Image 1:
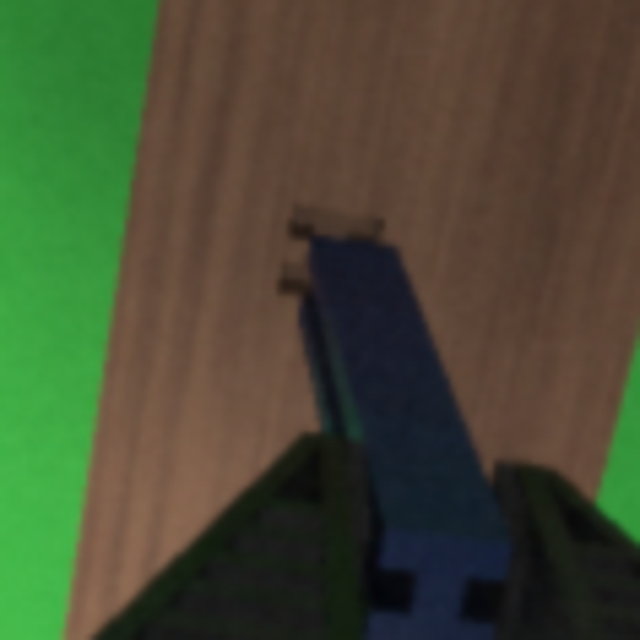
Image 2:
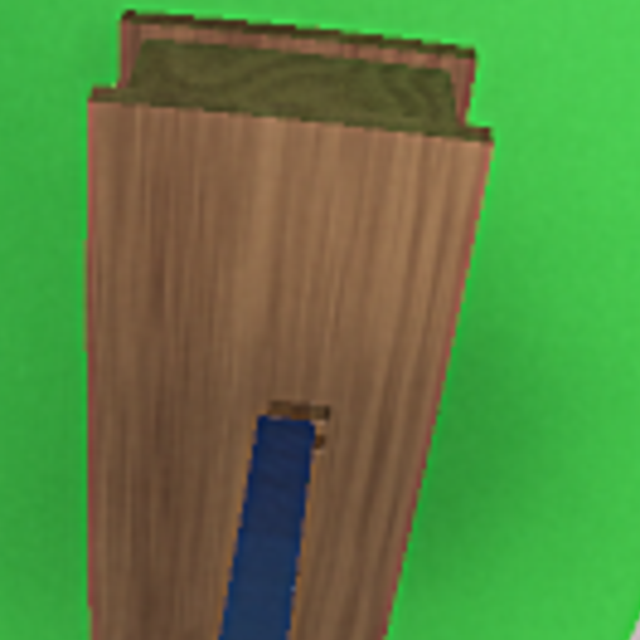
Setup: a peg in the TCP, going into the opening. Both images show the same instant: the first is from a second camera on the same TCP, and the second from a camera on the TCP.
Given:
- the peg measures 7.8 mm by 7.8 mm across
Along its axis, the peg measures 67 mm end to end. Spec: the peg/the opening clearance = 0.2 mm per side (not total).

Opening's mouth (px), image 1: [330, 256]
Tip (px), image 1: [347, 281]
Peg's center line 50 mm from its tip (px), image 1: [407, 489]
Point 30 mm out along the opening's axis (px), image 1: [338, 373]
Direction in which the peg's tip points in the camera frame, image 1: [-0.08, -0.36, 0.93]
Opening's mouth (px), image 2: [297, 427]
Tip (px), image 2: [285, 439]
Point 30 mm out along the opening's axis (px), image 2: [286, 586]
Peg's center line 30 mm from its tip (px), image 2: [259, 610]
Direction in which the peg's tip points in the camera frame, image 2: [0.14, -0.69, 0.71]
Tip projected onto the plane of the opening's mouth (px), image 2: [286, 421]
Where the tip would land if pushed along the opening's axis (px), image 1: [345, 267]

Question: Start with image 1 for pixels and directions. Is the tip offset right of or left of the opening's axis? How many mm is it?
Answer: Right, 1.3 mm

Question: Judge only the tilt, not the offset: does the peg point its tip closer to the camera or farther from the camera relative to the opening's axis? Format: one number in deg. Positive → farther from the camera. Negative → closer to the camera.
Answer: 1.7

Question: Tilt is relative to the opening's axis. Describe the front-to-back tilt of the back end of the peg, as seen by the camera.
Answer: Leaning toward the camera

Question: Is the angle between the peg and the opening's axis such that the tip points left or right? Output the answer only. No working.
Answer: Left

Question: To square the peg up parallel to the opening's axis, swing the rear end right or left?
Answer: Left
